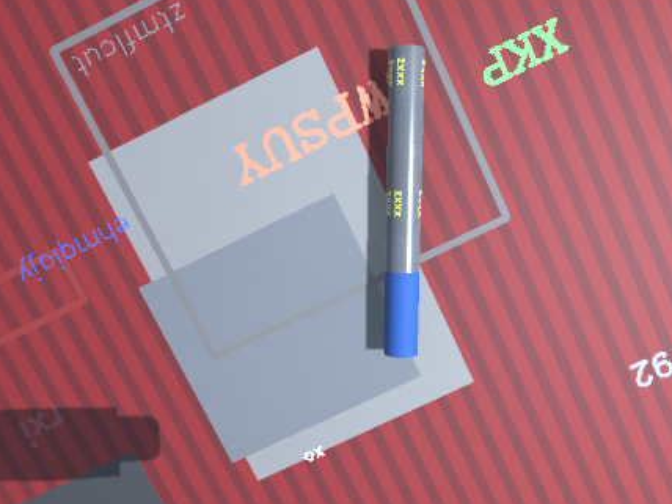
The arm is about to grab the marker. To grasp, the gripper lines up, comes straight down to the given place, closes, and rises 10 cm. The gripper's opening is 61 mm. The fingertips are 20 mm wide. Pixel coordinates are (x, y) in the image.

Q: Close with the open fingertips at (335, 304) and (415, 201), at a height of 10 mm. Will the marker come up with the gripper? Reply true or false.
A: false
